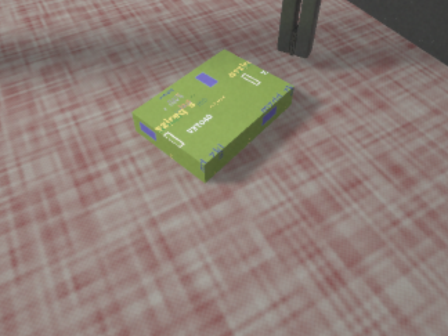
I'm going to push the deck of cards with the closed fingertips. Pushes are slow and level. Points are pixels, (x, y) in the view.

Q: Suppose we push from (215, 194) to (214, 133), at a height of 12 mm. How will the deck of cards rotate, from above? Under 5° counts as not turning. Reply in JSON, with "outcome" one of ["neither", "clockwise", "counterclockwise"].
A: {"outcome": "clockwise"}
